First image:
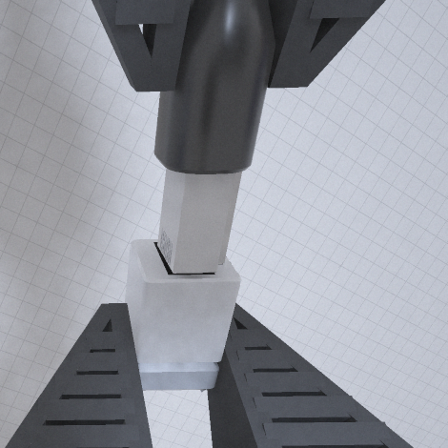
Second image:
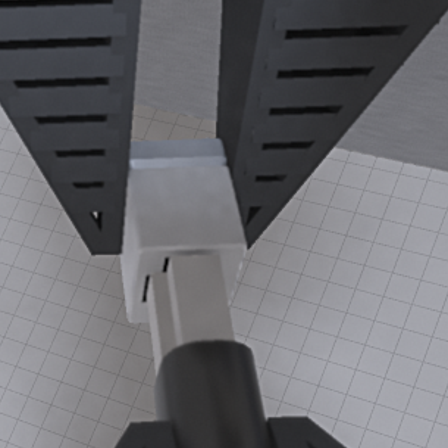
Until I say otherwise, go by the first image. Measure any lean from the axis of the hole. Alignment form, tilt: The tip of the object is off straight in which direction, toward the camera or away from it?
The tip is off straight by 3.7° toward the camera.
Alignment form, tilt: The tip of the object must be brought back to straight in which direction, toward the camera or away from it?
The tip must be brought back 3.7° away from the camera.
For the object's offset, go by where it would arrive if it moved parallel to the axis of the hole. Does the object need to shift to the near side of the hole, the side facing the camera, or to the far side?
far
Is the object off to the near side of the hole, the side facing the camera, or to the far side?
near
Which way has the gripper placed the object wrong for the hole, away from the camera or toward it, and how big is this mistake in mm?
Toward the camera, 1.7 mm.
